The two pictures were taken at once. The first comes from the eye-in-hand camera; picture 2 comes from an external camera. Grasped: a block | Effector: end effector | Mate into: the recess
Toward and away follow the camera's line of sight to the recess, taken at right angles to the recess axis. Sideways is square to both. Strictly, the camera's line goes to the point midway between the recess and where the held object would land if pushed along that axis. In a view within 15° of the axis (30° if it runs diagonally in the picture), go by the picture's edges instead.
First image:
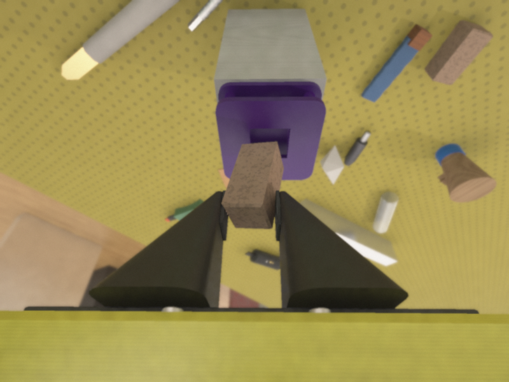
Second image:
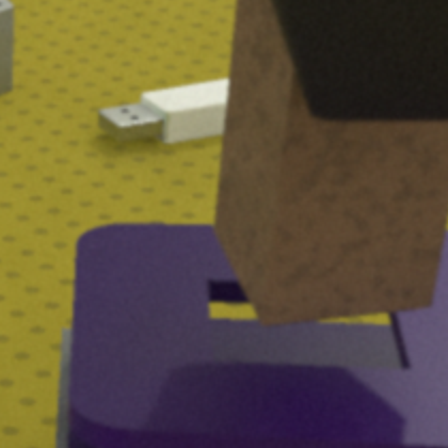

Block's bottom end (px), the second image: [317, 274]
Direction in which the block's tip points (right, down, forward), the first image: [0.20, -0.76, 0.61]
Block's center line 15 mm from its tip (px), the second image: [335, 147]
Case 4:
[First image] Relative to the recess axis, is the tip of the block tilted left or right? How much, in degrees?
Right, 11 deg
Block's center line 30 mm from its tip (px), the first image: [249, 209]
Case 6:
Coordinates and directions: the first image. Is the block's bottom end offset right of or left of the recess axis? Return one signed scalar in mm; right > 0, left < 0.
-2.6
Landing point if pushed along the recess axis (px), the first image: [263, 145]
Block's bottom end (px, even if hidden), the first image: [263, 155]
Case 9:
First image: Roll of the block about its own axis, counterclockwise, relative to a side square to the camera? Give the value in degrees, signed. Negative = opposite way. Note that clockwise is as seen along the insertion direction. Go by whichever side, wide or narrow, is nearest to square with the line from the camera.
+25
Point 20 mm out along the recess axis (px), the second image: [322, 138]
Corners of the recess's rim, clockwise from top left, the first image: [249, 128], [290, 128], [287, 158], [250, 158]
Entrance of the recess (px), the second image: [304, 322]
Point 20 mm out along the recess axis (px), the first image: [270, 176]
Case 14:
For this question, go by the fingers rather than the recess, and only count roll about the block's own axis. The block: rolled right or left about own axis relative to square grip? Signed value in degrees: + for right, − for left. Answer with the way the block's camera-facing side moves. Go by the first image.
-15
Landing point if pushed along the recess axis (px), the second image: [311, 334]
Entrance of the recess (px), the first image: [269, 144]
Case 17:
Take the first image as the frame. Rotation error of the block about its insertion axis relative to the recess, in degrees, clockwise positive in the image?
-15
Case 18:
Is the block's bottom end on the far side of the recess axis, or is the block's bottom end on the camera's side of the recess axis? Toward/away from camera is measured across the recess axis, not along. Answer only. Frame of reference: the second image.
Camera's side
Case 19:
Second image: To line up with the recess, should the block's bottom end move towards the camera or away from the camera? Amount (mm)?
Away, 2.5 mm
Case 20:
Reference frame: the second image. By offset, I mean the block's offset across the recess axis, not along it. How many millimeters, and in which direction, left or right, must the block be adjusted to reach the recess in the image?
0.8 mm, left
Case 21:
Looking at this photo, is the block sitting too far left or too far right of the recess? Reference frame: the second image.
It's sitting too far right.
